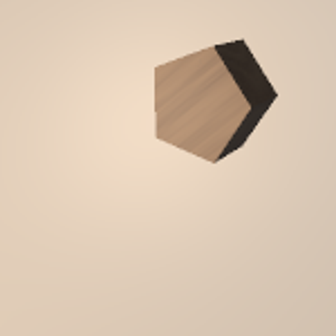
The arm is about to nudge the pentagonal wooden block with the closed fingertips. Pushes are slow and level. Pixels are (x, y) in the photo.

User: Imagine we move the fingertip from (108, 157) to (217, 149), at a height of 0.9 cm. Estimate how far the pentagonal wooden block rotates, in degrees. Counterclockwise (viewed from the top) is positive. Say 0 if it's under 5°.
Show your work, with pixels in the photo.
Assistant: In the photo, it goes mostly right.
The center of mass is at (212, 98).
The push's line passes below the center of mass.
Pushing right, below the center of mass, turns it counterclockwise.
Answer: 19
